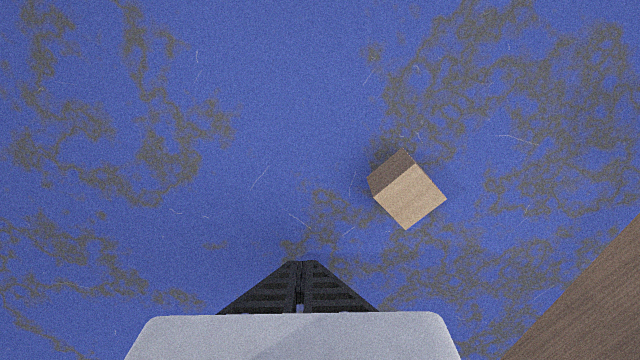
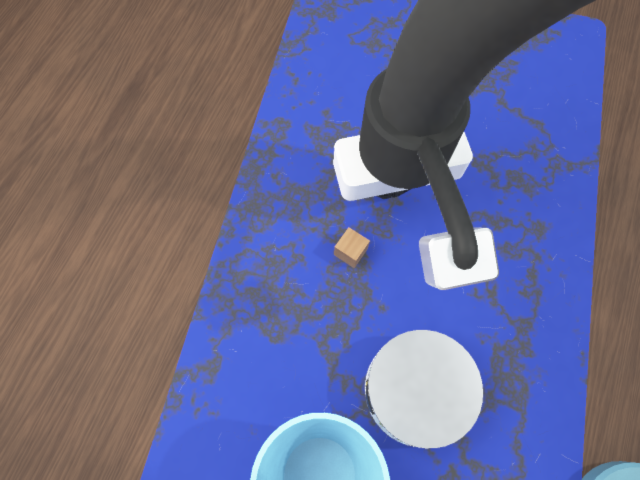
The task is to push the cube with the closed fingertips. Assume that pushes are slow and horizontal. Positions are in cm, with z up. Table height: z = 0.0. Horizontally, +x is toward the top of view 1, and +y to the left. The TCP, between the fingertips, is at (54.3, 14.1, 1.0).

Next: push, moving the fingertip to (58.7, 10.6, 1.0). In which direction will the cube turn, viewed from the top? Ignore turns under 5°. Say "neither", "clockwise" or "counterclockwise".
clockwise
